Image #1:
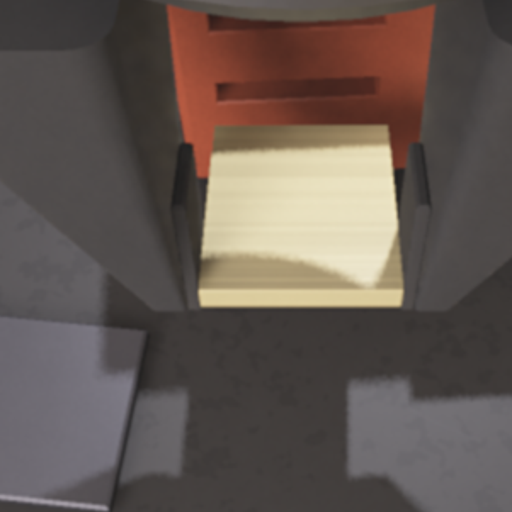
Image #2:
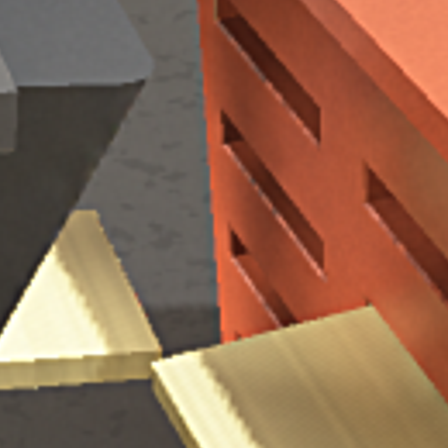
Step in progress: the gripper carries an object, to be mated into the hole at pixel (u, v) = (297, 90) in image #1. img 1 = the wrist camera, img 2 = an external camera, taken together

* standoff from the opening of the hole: 19 mm
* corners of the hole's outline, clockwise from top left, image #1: [216, 84], [379, 77], [376, 96], [218, 102]
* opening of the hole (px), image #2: [276, 307]
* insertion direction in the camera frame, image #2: [0.92, -0.27, 0.29]
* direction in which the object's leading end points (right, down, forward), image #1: [0.00, -0.84, 0.55]
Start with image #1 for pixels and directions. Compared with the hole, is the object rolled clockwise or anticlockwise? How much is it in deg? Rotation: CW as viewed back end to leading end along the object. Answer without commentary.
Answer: 0°
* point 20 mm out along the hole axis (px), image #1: [304, 167]
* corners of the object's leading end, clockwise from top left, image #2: [95, 210], [162, 350], [160, 377], [93, 236]
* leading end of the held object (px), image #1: [301, 133]
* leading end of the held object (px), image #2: [126, 290]
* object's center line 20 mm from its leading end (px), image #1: [301, 206]
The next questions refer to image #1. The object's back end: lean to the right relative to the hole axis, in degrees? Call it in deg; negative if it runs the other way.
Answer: -3
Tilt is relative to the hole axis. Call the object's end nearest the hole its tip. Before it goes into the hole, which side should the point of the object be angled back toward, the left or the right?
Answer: It should be angled back toward the left.
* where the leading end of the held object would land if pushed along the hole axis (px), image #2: [272, 253]
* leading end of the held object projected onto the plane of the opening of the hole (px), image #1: [295, 59]
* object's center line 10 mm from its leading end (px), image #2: [43, 294]
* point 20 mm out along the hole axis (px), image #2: [123, 347]
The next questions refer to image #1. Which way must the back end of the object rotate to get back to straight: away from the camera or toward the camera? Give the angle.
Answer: Away from the camera, 10°
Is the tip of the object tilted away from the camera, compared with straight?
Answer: Yes
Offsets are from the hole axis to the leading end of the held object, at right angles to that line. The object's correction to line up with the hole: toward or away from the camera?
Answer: Away
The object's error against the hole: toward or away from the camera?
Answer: Toward
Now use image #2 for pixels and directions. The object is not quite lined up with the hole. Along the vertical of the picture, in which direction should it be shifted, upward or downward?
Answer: Downward
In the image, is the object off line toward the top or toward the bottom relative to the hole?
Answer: Toward the top
